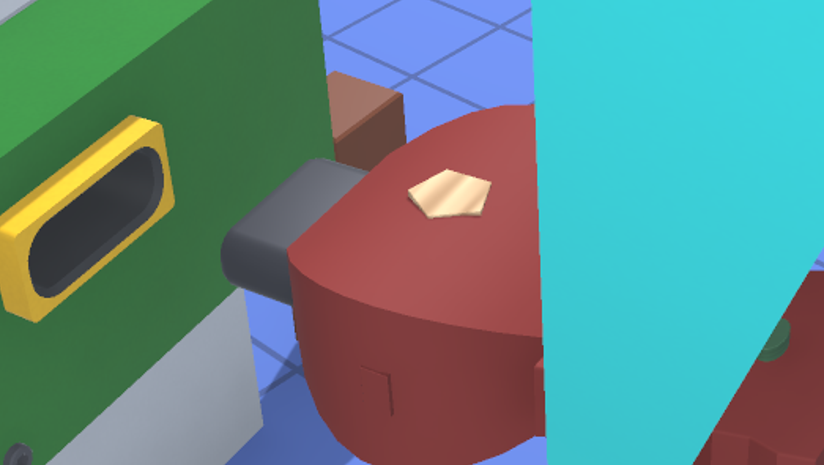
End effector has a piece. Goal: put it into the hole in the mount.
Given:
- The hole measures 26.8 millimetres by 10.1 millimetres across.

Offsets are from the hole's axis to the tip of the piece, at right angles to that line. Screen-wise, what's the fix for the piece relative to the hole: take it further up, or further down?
Take it further down on the screen.

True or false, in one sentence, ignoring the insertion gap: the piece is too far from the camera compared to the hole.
True, it is too far from the camera.

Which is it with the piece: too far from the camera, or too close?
Too far from the camera, 16.3 mm.

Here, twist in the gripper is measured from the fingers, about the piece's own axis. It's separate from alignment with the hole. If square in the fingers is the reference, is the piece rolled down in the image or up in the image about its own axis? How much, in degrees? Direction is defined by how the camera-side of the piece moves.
up, 9 degrees

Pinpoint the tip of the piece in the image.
(272, 218)

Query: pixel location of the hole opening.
(98, 220)

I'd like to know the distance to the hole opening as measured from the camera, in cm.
24.3 cm

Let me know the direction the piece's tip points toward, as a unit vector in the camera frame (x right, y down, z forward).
[-0.77, -0.26, 0.59]

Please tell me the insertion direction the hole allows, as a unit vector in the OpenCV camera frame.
[-0.77, -0.26, 0.59]

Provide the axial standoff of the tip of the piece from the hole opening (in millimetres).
16.6 mm
